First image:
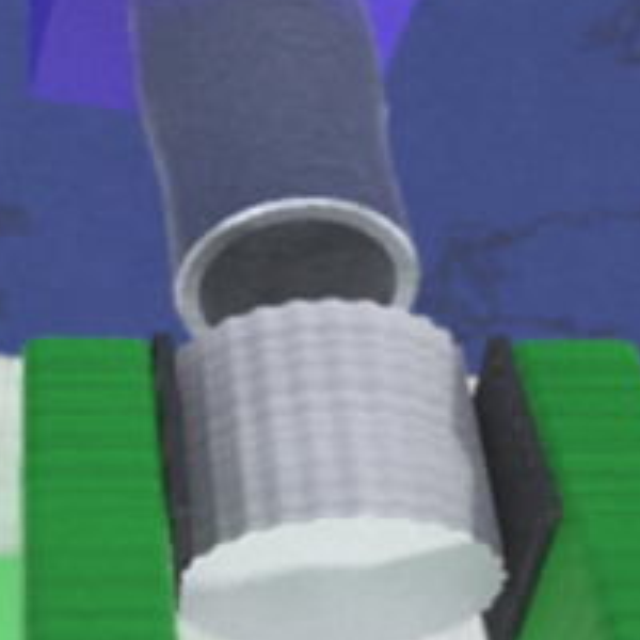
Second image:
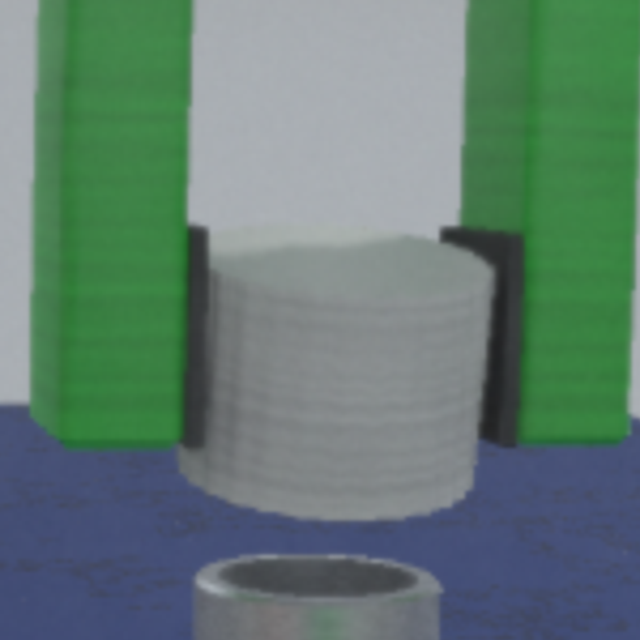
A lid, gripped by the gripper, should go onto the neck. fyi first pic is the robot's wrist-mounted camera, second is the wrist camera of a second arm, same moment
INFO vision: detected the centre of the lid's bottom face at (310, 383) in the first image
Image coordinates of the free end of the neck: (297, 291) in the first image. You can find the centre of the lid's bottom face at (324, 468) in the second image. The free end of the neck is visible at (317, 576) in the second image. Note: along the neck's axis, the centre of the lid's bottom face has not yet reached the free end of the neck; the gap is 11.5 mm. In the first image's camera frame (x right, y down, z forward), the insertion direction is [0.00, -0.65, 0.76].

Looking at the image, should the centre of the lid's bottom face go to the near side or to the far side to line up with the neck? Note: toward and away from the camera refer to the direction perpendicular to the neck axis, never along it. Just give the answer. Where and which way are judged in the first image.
Near side
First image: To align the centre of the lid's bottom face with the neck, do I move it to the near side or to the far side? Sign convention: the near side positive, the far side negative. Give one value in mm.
1
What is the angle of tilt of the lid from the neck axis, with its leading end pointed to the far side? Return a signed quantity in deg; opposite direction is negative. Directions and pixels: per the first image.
-10
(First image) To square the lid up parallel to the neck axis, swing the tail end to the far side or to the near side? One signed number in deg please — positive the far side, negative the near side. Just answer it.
-10
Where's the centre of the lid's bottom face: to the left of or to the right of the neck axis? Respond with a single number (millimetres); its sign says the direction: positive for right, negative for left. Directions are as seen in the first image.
0
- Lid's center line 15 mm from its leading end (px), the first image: (327, 519)
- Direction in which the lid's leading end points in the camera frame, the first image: [0.01, -0.78, 0.63]
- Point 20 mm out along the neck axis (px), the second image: (323, 385)
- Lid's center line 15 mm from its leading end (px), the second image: (336, 327)
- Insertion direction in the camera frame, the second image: [-0.04, 0.99, 0.17]
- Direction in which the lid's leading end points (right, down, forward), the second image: [-0.08, 0.94, 0.34]
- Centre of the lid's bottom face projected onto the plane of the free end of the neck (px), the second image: (321, 579)
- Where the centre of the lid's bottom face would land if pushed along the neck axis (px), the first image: (295, 301)
